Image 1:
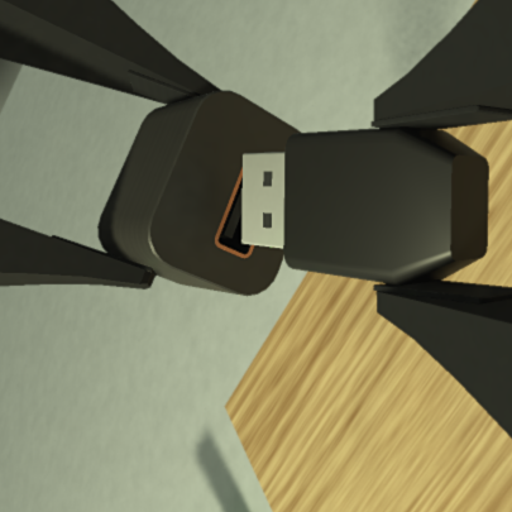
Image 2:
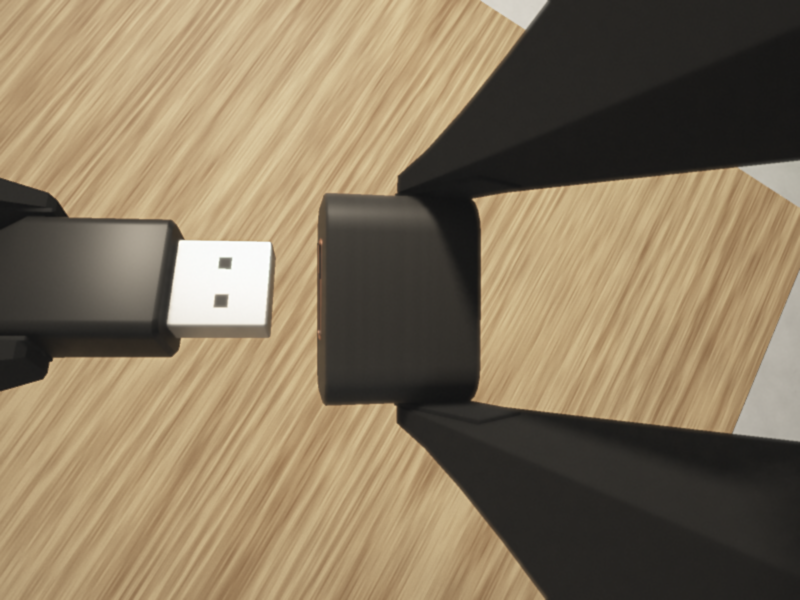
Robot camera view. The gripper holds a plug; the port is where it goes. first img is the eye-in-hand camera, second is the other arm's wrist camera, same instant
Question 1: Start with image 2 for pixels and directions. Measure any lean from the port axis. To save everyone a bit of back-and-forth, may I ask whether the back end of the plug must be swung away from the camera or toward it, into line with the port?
Toward

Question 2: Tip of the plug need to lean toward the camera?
No

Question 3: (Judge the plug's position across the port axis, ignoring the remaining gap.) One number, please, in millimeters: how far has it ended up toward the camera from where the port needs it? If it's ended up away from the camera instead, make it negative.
+2.9 mm
